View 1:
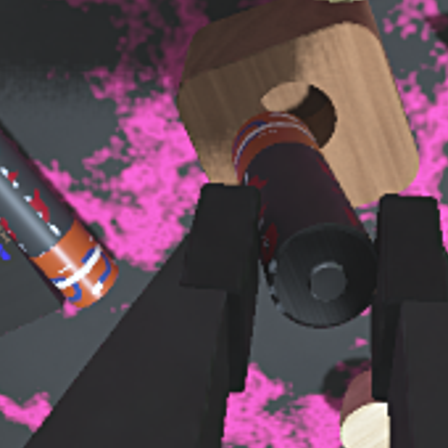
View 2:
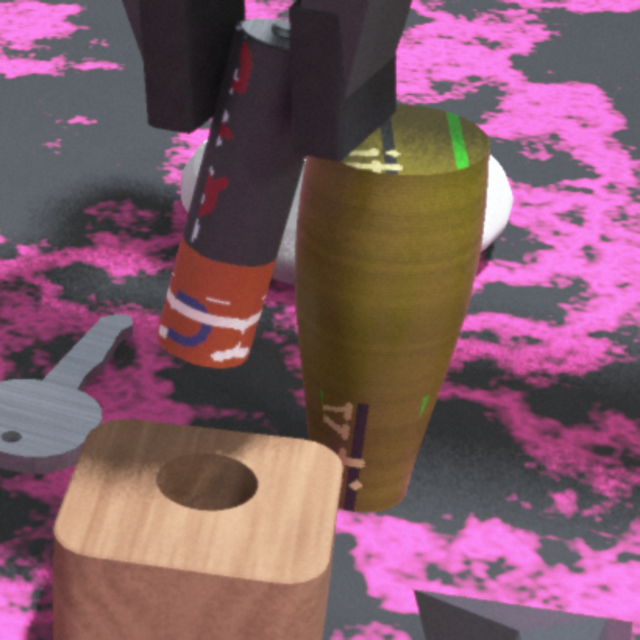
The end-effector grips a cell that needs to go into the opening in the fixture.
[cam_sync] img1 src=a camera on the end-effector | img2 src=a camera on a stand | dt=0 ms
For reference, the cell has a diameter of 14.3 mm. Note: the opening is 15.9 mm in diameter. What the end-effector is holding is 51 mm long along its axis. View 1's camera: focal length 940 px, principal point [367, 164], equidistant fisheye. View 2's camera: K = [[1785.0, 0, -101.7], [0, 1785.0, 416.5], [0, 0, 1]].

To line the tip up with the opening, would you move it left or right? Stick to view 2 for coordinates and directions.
Right
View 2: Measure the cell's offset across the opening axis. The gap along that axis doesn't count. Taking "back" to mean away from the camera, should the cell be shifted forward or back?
forward
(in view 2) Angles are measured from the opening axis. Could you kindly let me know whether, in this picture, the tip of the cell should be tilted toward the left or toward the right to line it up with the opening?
The tip should be tilted toward the right.
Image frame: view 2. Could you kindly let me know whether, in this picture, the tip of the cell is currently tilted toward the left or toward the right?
The tip is tilted toward the left.
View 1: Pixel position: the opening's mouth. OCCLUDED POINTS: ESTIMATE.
[295, 120]
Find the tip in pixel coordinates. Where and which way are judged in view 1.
[272, 150]
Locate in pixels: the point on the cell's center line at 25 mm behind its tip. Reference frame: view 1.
[295, 204]
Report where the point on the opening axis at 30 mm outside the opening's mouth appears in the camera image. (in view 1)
[299, 197]
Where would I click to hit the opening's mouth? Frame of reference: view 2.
[207, 481]
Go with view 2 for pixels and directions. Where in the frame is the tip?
[201, 346]
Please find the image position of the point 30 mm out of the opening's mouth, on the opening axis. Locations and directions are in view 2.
[217, 315]
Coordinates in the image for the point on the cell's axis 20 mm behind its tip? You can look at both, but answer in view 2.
[234, 228]
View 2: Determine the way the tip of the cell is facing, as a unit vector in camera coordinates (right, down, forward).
[-0.15, 0.85, 0.50]
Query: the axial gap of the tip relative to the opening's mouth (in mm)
21.2
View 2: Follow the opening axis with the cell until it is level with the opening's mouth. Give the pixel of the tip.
[195, 460]
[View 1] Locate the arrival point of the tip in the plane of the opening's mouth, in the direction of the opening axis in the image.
[273, 100]
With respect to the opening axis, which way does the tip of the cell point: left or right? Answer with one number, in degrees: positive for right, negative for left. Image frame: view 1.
-8
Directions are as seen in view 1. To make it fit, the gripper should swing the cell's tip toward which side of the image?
Right
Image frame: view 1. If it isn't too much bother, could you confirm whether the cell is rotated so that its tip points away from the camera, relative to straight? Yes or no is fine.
Yes
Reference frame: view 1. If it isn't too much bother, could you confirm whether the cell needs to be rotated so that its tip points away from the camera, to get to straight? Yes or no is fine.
No
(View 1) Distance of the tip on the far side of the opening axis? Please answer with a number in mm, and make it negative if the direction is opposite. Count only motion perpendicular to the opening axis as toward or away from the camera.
-4.2
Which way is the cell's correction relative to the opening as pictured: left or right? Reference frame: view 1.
Right
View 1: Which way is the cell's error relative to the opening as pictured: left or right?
Left
